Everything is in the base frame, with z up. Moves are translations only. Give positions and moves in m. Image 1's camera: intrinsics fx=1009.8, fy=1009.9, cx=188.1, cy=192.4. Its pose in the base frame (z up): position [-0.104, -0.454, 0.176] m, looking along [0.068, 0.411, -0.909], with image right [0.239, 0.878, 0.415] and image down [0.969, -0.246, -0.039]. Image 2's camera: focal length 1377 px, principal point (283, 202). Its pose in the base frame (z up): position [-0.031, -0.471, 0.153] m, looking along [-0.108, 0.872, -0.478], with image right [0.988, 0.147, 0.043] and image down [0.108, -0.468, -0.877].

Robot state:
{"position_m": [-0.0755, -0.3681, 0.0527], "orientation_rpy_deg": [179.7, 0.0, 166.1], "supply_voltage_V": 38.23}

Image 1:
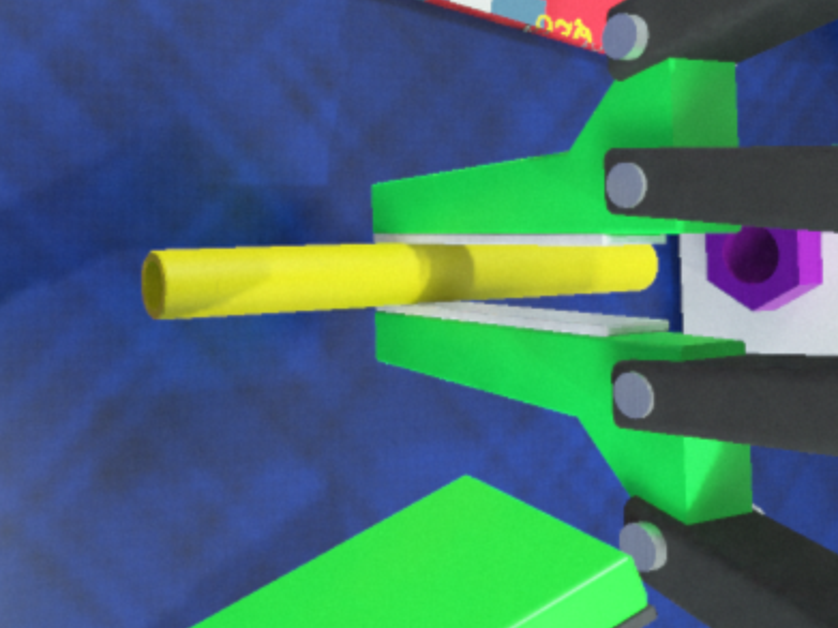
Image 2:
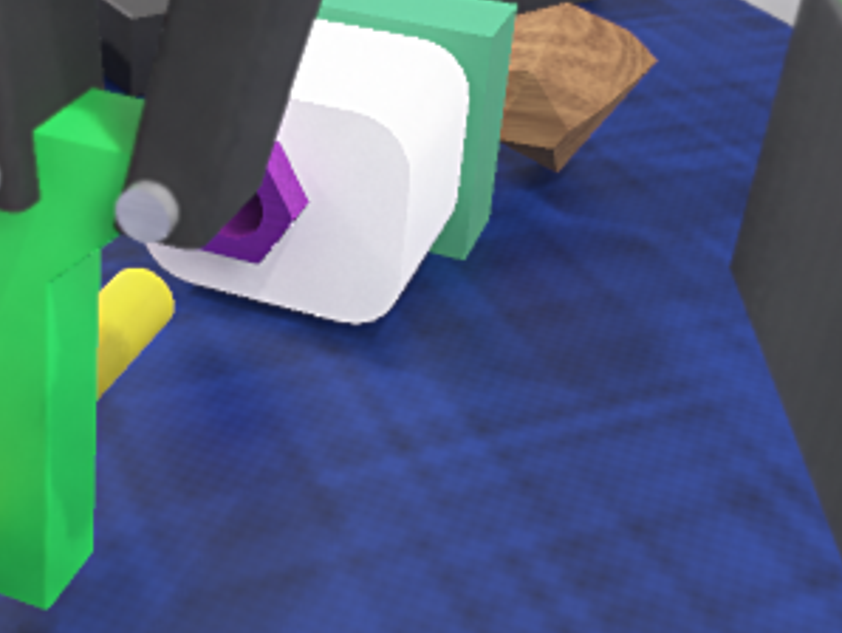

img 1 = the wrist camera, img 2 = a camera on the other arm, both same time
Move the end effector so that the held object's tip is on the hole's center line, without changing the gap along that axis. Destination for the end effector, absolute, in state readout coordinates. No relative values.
[-0.0761, -0.3680, 0.0524]
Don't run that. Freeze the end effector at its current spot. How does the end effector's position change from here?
[0.0000, 0.0000, 0.0000]
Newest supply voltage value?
38.23 V
